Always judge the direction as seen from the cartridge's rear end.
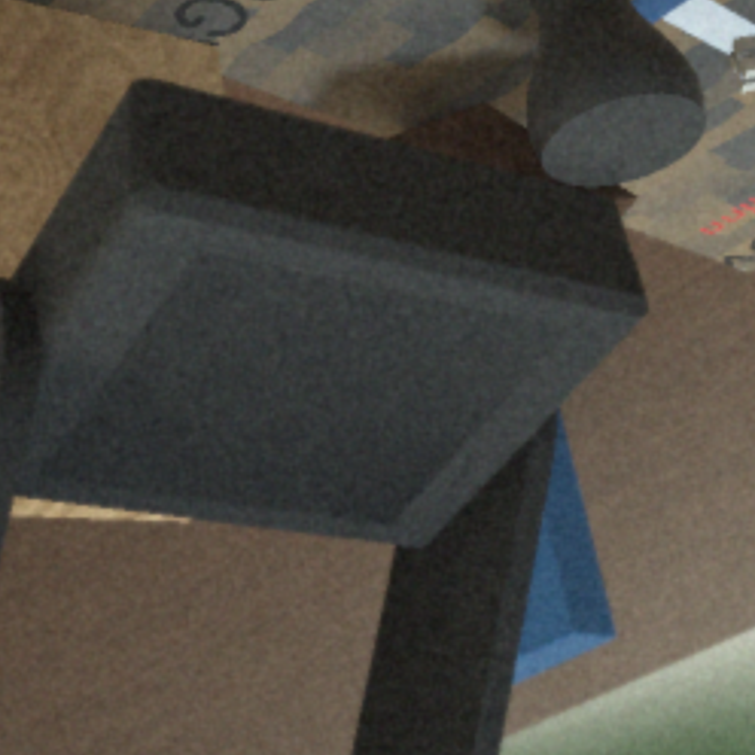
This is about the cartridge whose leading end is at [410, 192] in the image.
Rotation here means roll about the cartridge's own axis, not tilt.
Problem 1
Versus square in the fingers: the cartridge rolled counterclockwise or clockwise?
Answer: counterclockwise
